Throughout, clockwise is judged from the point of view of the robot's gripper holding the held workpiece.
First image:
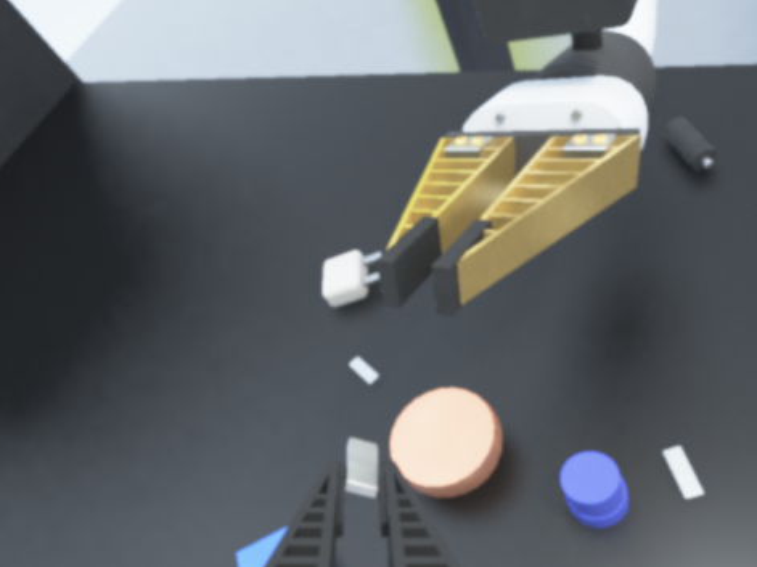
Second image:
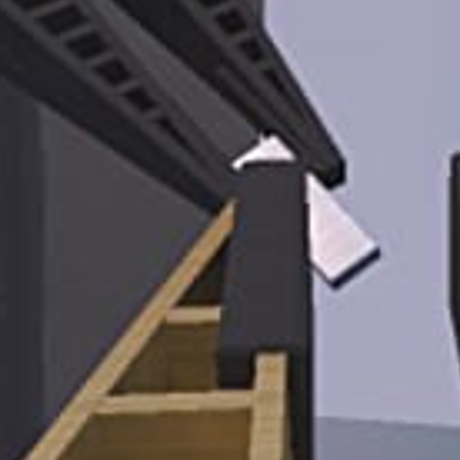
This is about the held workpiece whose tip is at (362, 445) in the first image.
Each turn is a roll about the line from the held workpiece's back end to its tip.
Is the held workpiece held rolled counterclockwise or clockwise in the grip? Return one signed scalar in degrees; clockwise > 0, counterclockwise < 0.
+15
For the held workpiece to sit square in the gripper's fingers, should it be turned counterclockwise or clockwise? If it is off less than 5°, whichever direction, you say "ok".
Counterclockwise
